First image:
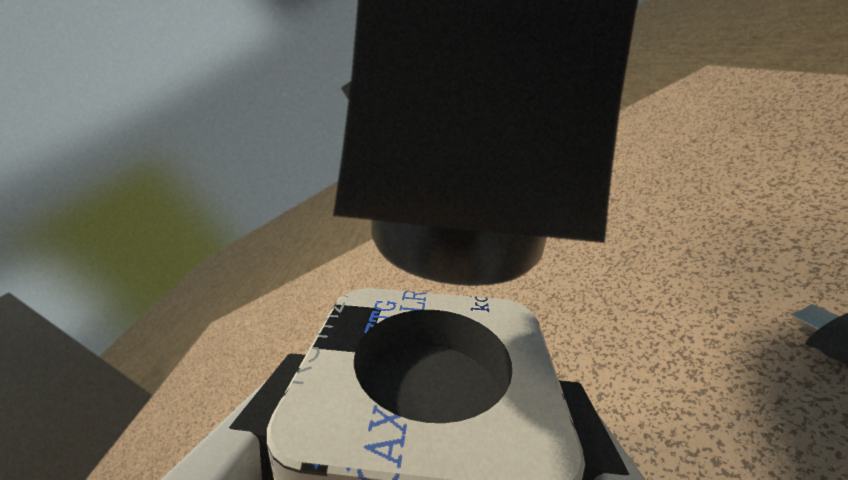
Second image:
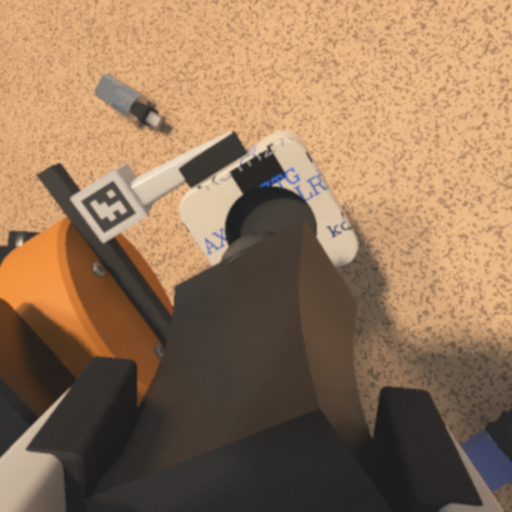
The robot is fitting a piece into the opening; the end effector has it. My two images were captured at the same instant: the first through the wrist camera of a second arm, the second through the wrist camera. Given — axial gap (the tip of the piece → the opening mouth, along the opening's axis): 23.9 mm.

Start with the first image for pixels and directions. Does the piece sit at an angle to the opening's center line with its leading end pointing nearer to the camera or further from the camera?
further
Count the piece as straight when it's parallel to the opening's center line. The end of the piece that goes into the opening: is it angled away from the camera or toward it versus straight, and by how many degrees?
Away from the camera, 3°
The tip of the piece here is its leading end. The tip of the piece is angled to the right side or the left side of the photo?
It is angled to the left side.
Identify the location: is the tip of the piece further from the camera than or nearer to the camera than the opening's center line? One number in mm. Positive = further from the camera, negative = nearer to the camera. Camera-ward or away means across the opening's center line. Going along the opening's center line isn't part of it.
-2
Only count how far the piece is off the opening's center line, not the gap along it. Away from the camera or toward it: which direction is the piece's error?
Toward the camera.
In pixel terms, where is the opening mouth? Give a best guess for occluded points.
(432, 354)
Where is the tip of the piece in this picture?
(455, 241)
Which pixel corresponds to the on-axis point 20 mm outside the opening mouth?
(439, 257)
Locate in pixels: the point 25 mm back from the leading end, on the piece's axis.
(478, 53)
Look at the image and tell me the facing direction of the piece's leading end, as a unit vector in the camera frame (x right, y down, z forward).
[-0.07, 0.89, 0.45]
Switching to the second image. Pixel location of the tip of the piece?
(266, 273)
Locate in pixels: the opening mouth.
(270, 230)
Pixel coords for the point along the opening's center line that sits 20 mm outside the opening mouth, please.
(269, 257)
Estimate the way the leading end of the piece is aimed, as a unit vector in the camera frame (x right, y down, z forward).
[0.10, -0.36, 0.93]
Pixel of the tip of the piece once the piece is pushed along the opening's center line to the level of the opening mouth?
(268, 239)
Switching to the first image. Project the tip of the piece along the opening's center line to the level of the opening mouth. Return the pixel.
(444, 364)
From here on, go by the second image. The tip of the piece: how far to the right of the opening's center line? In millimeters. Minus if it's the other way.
0
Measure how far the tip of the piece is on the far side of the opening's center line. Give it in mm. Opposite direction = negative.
3
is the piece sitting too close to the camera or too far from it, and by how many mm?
too far from the camera, 3 mm
